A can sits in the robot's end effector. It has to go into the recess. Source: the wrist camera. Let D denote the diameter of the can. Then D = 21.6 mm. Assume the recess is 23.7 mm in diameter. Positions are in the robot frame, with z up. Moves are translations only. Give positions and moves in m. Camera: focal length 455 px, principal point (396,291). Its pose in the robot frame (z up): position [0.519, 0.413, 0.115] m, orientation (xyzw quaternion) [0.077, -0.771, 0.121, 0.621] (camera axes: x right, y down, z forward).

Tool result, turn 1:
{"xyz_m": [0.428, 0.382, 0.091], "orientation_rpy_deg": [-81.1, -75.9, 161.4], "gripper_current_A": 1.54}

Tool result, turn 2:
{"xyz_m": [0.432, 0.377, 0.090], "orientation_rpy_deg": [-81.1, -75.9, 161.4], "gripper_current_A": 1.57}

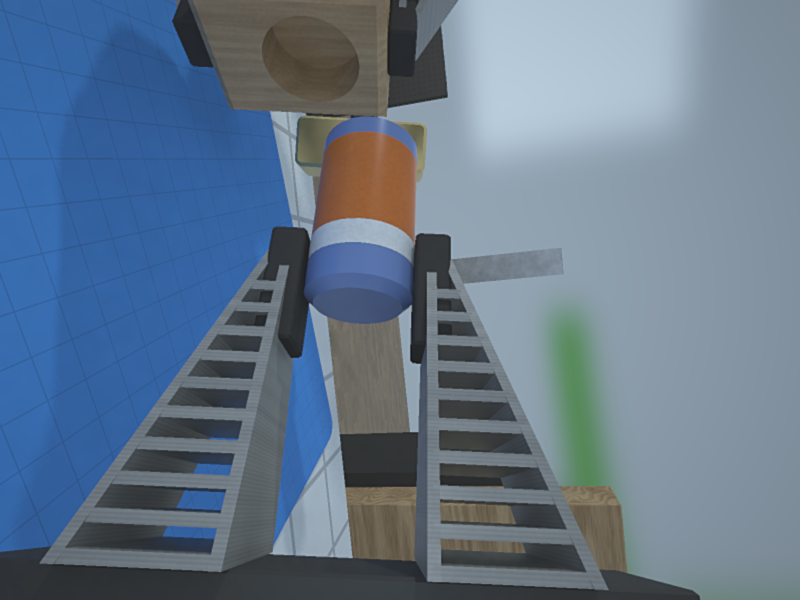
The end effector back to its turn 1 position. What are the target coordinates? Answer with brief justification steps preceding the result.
Now at [0.432, 0.377, 0.090]
Move by [-0.004, 0.005, 0.001]
x: 0.432 - 0.004 = 0.428
y: 0.377 + 0.005 = 0.382
z: 0.090 + 0.001 = 0.091
Answer: [0.428, 0.382, 0.091]
